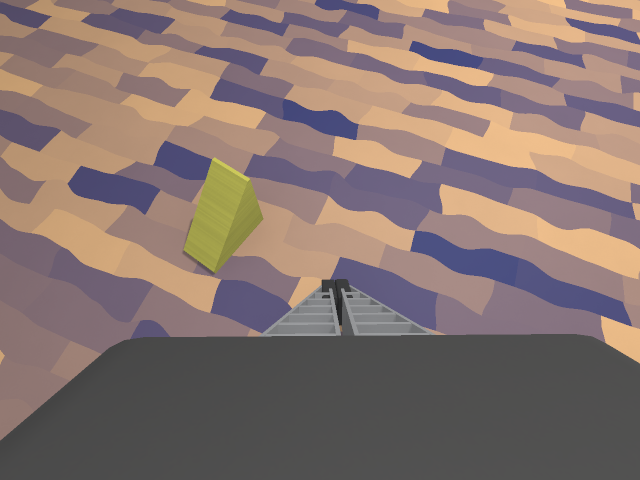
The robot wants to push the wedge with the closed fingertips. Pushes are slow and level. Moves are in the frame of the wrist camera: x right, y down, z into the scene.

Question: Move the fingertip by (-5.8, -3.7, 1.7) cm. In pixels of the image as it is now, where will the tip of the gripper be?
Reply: (237, 226)

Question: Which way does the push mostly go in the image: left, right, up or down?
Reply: left

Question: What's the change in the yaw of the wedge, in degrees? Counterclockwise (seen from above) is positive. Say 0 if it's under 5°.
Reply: 0

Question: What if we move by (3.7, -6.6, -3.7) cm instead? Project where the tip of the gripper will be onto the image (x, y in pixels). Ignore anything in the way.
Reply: (424, 153)

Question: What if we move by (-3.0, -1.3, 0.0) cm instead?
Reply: (280, 268)

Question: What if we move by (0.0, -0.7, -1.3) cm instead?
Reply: (335, 281)

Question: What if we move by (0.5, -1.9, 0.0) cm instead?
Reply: (343, 256)

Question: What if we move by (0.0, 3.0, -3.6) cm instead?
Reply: (338, 375)

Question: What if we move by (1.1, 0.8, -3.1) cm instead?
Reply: (361, 323)
